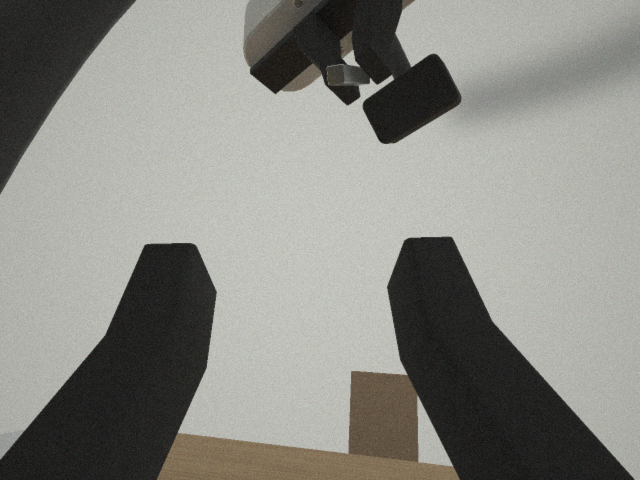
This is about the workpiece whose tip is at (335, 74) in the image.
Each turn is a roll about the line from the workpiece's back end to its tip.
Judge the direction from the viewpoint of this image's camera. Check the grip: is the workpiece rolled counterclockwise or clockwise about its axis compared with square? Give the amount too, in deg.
clockwise, 26°

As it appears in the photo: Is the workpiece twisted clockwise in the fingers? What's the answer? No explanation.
yes

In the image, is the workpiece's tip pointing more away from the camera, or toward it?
toward
